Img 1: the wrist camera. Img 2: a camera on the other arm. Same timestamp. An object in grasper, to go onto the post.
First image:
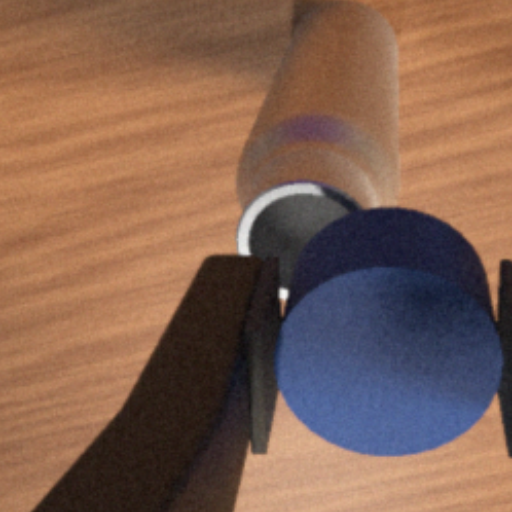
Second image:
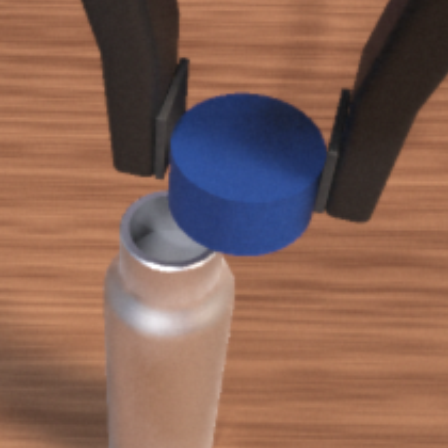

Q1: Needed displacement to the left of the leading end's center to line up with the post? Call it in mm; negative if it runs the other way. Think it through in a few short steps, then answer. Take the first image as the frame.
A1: Leading end at [389, 294], post at [305, 244]
Gap along the axis ≈ 11.7 mm
Pushed straight on, it lands at [389, 246]
Its miss has a component of 83.9 px to the right
Scale that way ≈ 6.86 px/mm
Offset = 83.9 / 6.86 = 12.2 mm
Final answer: +12.2
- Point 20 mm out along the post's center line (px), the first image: [287, 332]
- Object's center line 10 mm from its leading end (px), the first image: [388, 343]
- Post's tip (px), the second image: [172, 227]
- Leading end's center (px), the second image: [240, 200]
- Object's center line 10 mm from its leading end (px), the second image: [245, 161]
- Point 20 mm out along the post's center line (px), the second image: [176, 153]
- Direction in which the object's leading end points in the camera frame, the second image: [0.00, 0.61, 0.79]
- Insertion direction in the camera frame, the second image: [0.00, 0.61, 0.79]
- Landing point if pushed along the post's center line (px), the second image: [234, 242]
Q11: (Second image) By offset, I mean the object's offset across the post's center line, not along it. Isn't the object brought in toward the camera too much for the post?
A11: Yes
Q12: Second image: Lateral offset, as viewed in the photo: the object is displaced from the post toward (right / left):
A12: Right
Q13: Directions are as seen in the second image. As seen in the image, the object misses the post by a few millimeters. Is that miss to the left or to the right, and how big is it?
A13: To the right, 12.1 mm
